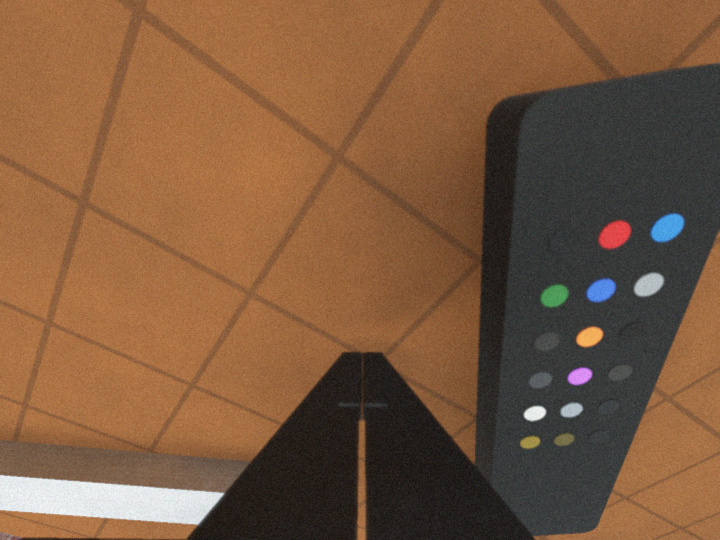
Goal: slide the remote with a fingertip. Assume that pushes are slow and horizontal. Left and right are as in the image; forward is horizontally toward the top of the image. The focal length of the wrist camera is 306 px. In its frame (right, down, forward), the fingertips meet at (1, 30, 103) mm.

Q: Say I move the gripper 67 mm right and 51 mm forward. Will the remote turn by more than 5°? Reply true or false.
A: true

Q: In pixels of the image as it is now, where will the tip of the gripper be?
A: (622, 212)
